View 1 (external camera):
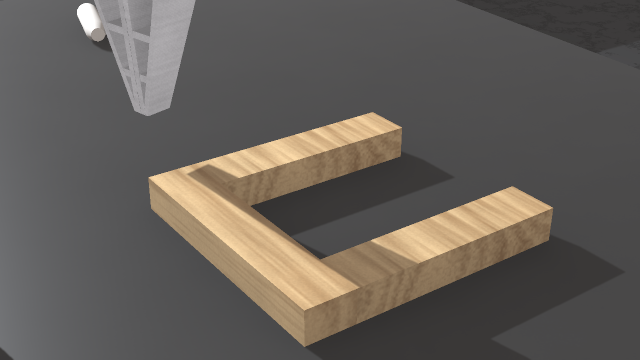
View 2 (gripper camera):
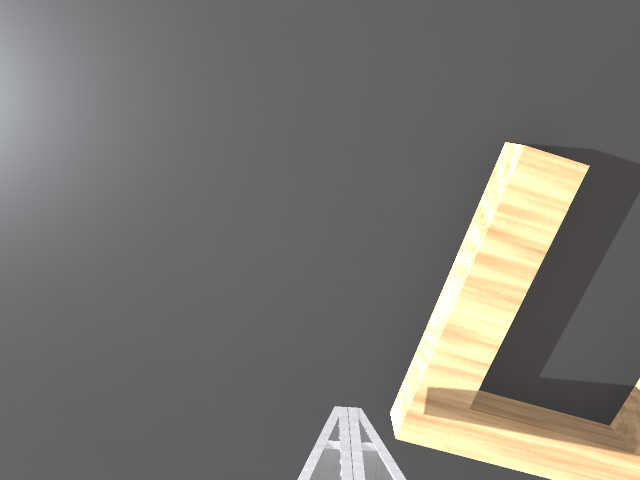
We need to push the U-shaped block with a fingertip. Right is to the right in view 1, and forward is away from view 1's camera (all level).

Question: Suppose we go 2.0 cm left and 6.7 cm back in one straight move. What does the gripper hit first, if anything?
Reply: Nothing
